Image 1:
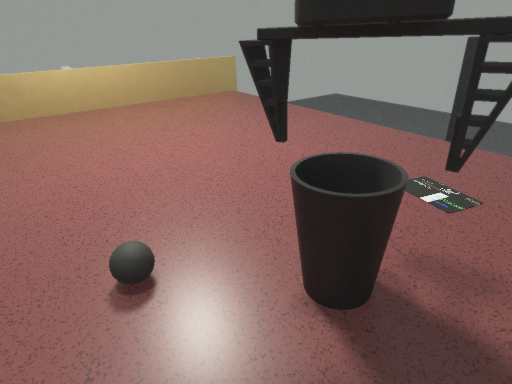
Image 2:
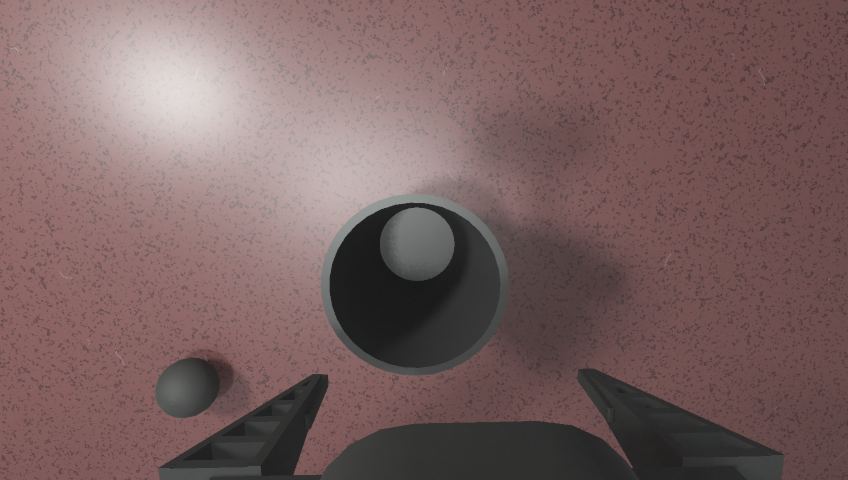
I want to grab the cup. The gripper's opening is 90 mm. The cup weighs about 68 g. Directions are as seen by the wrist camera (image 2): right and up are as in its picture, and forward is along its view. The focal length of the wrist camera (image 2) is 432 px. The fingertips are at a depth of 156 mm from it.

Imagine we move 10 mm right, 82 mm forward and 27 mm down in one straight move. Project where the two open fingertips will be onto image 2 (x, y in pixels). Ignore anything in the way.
(379, 380) and (542, 376)

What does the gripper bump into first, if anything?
Nothing
